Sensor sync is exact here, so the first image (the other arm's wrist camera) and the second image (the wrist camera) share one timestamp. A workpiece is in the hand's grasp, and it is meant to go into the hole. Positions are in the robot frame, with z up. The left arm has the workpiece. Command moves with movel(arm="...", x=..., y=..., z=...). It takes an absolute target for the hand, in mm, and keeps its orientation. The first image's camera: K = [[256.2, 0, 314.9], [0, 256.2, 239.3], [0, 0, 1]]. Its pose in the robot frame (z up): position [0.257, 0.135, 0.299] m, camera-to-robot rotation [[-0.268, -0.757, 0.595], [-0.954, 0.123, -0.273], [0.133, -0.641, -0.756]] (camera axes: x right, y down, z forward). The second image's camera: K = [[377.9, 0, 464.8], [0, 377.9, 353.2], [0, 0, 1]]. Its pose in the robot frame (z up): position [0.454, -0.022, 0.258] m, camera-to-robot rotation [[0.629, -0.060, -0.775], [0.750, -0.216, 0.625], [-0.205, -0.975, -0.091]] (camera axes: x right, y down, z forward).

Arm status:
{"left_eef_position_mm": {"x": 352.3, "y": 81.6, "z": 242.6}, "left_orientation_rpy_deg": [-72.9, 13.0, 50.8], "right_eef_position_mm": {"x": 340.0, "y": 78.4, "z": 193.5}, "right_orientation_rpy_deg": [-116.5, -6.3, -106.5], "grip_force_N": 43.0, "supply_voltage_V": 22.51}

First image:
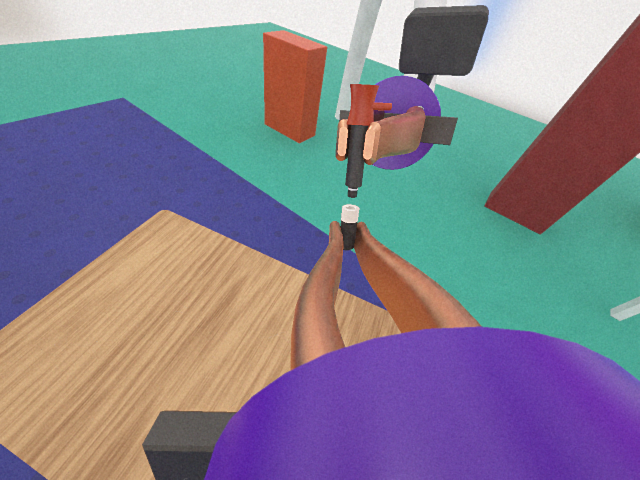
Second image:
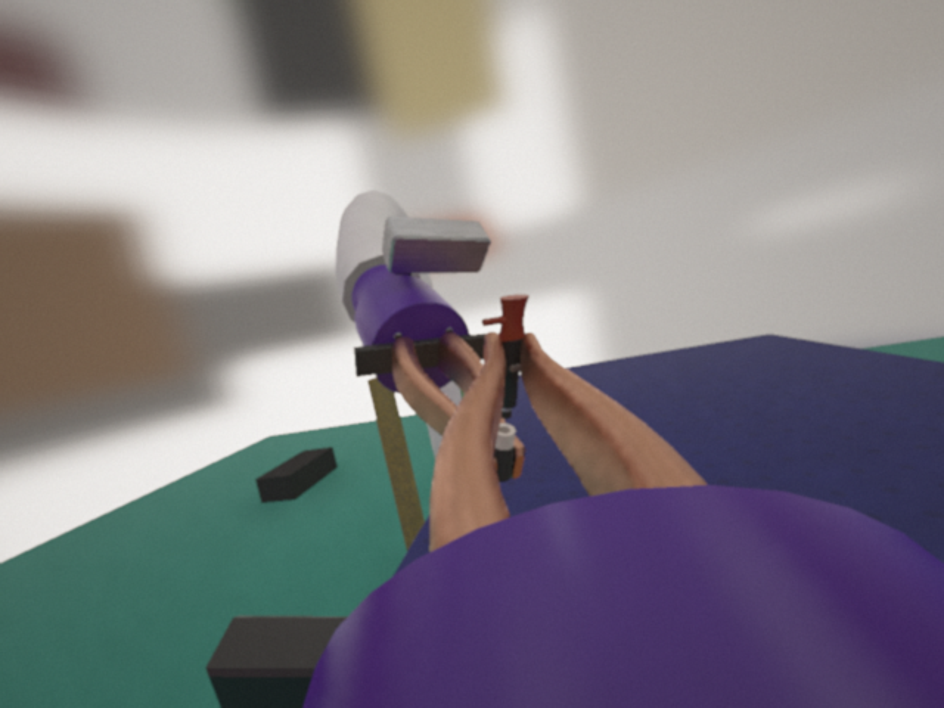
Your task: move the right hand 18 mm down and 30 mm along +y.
movel(arm="right", x=340.0, y=108.4, z=175.5)
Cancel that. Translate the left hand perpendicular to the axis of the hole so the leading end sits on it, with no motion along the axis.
movel(arm="left", x=352.4, y=81.5, z=242.6)
